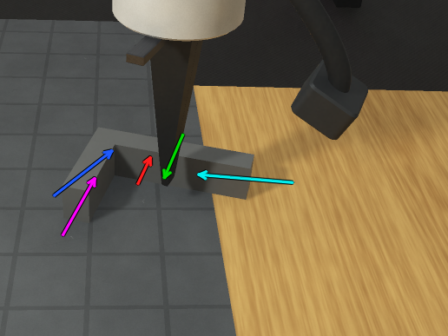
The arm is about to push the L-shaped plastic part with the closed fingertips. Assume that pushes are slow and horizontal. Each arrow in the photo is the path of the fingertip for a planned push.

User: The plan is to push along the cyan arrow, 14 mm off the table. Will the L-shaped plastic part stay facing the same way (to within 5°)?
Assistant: Yes
